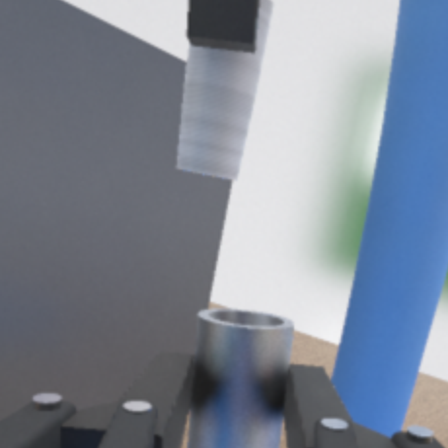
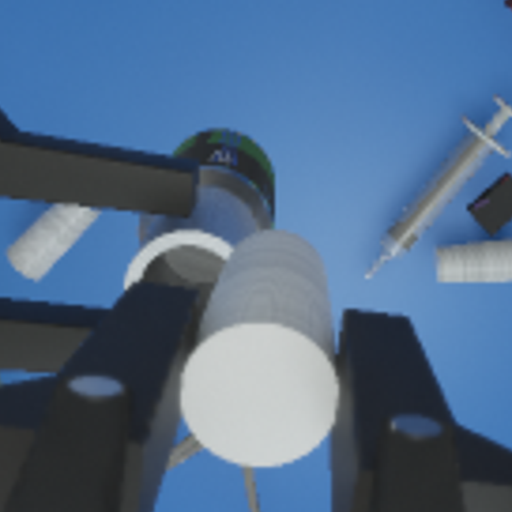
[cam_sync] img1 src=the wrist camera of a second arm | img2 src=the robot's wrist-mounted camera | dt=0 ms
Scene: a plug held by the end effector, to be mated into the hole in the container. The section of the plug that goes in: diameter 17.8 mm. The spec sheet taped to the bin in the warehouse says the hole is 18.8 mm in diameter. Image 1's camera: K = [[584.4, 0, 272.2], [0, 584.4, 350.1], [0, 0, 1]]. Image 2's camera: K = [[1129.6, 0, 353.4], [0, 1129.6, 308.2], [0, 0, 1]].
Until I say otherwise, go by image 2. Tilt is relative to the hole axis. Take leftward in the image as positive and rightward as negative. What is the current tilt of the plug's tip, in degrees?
-2°
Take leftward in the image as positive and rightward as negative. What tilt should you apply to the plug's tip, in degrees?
2°
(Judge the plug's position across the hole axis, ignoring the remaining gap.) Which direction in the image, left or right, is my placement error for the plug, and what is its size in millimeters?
Right, 16 mm
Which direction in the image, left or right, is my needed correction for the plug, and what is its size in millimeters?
Left, 16 mm
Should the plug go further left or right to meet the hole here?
left
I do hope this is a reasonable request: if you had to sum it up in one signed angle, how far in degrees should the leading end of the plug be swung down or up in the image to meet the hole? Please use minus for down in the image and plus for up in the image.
-4°
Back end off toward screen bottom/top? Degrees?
Toward screen bottom, 4°
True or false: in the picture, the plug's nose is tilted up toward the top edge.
True
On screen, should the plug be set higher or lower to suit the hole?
lower
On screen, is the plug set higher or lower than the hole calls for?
higher
